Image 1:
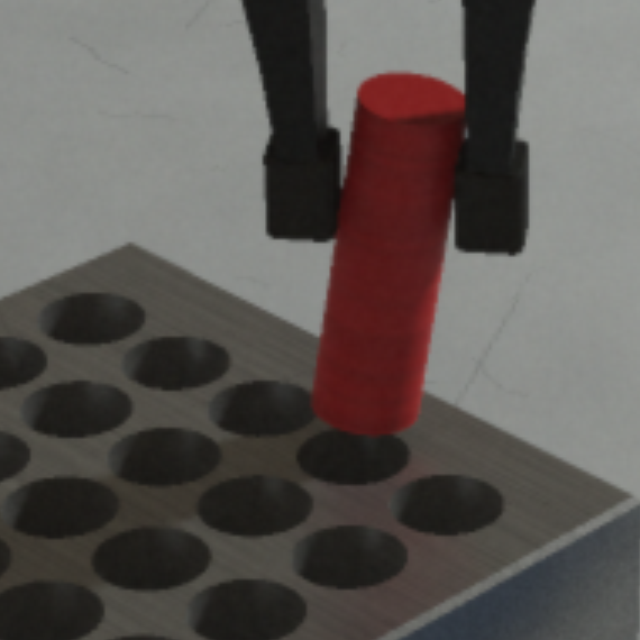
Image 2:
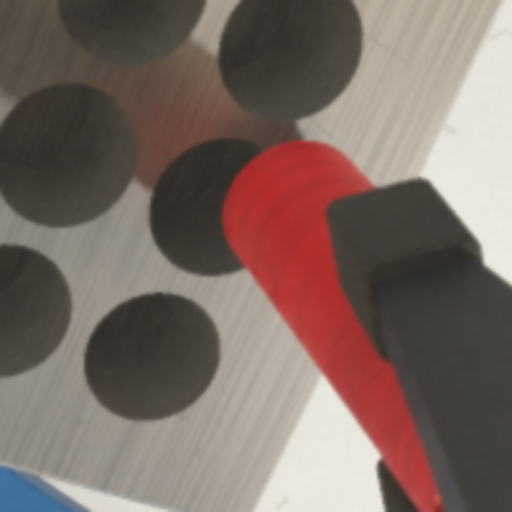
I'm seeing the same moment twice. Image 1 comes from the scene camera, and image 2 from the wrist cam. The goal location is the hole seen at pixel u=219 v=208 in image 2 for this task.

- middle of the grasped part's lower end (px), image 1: (365, 406)
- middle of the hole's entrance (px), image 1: (353, 455)
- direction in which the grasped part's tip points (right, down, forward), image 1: [-0.21, 0.88, 0.43]
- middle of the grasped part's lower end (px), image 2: (292, 206)
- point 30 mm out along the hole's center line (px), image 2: (304, 299)
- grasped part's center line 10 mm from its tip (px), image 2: (323, 244)
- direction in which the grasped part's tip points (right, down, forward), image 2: [-0.18, -0.48, 0.86]
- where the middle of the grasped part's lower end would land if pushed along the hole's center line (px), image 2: (278, 194)
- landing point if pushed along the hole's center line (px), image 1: (365, 431)
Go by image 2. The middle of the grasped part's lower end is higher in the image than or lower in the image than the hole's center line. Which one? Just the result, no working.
higher
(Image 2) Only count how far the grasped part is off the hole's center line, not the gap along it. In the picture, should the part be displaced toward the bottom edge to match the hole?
Yes
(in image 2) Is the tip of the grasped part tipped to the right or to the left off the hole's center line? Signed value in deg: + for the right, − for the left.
-2
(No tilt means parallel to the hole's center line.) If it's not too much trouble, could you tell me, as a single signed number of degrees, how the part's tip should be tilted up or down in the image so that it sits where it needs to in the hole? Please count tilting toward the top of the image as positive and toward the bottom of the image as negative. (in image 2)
-7°
